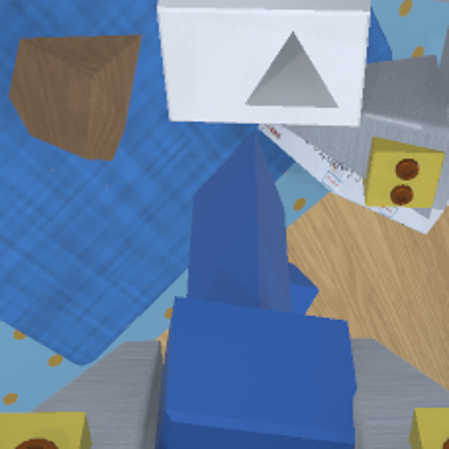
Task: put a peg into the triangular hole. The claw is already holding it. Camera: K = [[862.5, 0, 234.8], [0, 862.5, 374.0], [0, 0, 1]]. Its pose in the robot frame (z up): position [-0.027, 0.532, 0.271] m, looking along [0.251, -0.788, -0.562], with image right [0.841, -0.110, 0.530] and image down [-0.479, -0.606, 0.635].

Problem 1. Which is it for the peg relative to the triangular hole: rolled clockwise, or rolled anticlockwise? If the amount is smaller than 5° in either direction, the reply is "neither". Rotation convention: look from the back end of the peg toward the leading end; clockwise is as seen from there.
Clockwise
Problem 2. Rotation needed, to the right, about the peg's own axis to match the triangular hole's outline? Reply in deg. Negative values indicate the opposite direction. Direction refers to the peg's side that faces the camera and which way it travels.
-12
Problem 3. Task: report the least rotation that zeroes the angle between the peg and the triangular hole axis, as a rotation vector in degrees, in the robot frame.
[6, -6, 5]
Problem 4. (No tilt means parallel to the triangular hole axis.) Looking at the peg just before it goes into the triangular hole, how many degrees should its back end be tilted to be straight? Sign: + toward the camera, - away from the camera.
-9°
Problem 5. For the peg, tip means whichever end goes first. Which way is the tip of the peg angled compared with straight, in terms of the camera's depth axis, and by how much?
Away from the camera, 9°
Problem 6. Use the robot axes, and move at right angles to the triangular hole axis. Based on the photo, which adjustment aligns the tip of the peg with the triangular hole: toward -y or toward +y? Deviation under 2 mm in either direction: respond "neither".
neither
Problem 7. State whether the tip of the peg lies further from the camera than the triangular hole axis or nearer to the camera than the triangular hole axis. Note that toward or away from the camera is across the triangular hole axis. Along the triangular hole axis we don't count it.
Further
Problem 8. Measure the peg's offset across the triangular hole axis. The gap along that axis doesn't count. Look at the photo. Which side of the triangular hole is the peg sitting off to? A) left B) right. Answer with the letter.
A
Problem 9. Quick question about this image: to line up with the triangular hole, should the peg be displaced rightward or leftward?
It should be displaced rightward.
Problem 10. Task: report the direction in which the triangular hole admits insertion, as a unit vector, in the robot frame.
[0.61, 0.00, -0.79]
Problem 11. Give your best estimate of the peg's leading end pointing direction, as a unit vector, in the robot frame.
[0.52, -0.14, -0.84]
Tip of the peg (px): [244, 179]
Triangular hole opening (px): [291, 82]
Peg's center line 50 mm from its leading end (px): [245, 347]
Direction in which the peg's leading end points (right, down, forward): [0.00, -0.70, 0.71]
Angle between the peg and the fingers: 0°
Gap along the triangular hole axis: 30.1 mm
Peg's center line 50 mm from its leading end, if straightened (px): [217, 376]
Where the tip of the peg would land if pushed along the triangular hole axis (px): [256, 89]
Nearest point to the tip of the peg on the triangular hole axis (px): [283, 172]
